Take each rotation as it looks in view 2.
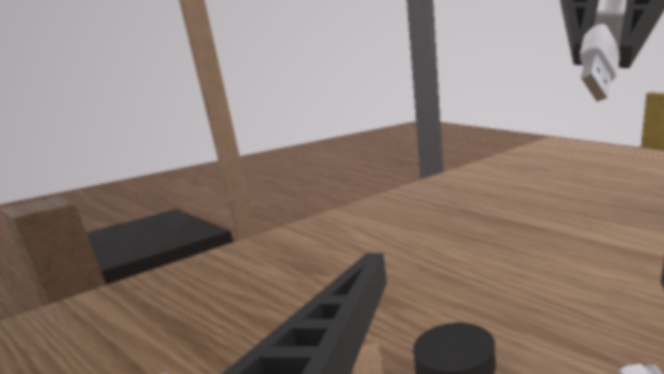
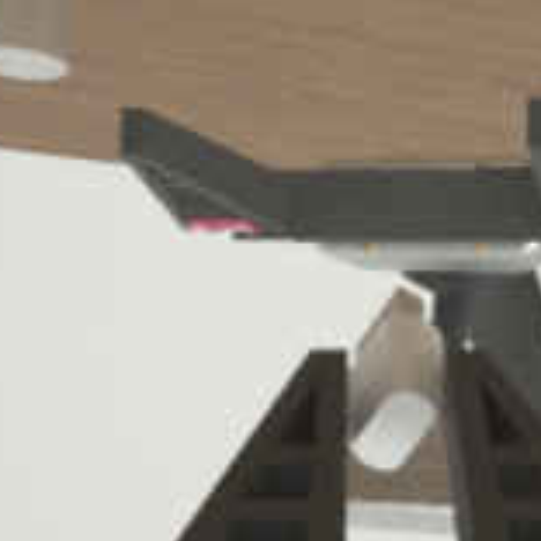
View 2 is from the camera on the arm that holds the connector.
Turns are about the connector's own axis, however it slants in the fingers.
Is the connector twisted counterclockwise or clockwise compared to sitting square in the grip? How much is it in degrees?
clockwise, 32 degrees
